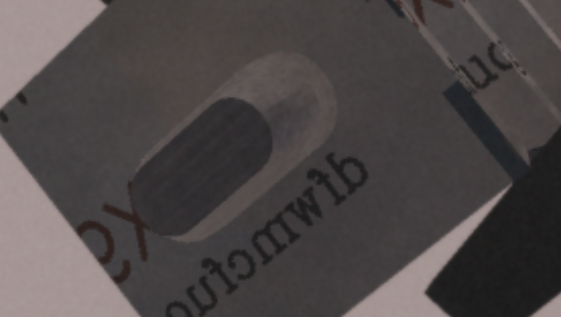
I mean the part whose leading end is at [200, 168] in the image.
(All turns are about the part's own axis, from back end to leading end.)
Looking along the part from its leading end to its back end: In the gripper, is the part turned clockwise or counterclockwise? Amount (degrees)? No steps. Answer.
clockwise, 10.7°
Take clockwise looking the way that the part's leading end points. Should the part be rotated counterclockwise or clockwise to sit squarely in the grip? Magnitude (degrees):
clockwise, 10.7°
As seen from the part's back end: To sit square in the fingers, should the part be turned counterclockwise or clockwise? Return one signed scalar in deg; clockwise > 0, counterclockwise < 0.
10.7
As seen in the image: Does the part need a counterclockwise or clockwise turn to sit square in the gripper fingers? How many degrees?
counterclockwise, 10.7°
